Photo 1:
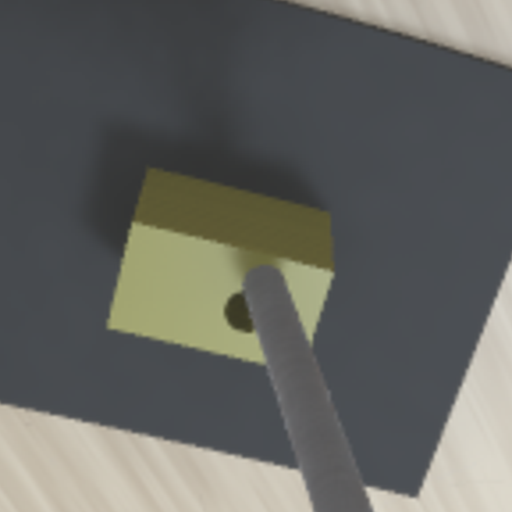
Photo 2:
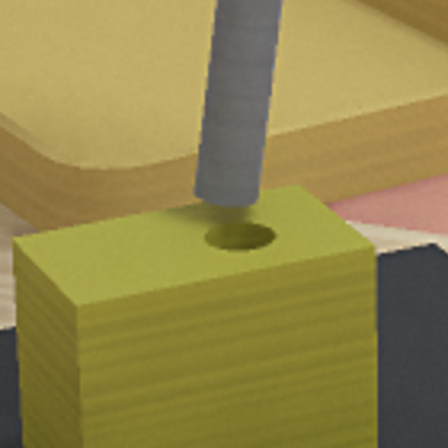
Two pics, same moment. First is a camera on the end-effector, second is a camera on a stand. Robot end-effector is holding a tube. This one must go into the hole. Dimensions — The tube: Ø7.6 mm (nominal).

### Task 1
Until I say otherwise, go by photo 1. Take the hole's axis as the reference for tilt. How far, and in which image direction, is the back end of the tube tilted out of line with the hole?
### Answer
9.5° to the right

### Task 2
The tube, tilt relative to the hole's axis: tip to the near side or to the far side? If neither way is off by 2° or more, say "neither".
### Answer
neither

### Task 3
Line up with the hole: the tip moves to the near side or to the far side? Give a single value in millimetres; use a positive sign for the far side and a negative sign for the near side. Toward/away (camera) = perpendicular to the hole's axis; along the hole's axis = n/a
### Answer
+6.4

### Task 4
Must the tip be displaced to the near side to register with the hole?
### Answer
no
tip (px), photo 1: [263, 284]
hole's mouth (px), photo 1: [247, 311]
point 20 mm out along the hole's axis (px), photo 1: [243, 362]
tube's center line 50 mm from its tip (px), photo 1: [314, 428]
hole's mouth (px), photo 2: [240, 236]
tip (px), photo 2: [225, 196]
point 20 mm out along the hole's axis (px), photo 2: [235, 73]
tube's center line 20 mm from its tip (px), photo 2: [245, 31]
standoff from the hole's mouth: 2.3 mm
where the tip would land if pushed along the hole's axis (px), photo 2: [226, 214]
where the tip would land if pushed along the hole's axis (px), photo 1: [264, 279]

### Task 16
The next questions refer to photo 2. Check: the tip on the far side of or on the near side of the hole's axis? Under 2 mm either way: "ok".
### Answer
far side

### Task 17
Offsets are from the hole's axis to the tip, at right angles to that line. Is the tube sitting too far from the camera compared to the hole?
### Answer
Yes
